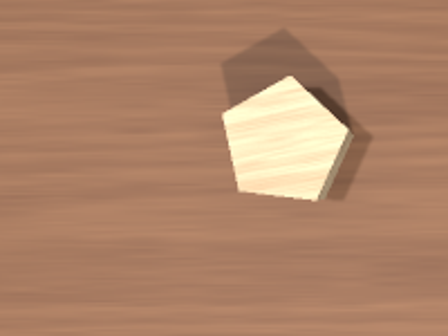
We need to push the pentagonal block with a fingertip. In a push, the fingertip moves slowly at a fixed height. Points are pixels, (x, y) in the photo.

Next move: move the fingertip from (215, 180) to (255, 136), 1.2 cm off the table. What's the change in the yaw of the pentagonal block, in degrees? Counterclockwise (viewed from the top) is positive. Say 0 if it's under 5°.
-19
